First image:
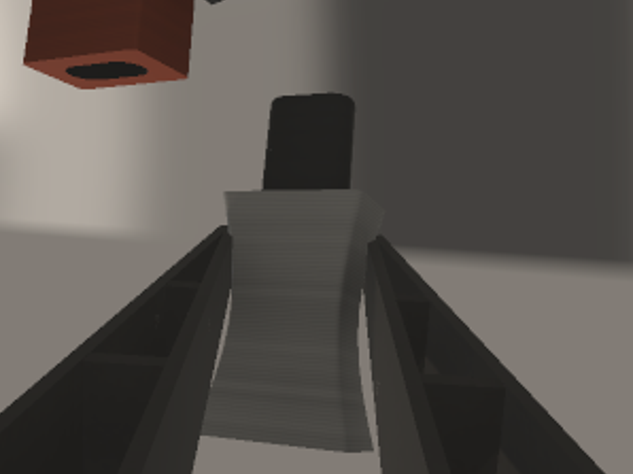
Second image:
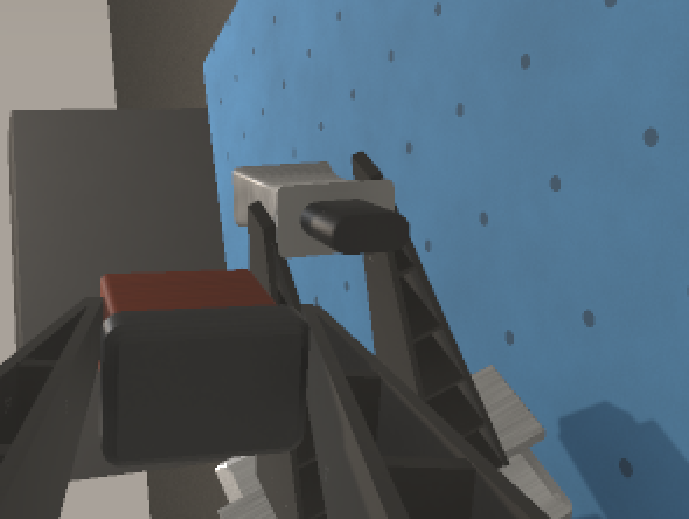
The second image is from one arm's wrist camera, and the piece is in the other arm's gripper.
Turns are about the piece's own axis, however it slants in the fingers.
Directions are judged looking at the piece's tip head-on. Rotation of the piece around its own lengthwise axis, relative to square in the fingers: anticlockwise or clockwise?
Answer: Clockwise

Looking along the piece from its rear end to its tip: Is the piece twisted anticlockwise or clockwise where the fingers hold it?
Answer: Anticlockwise
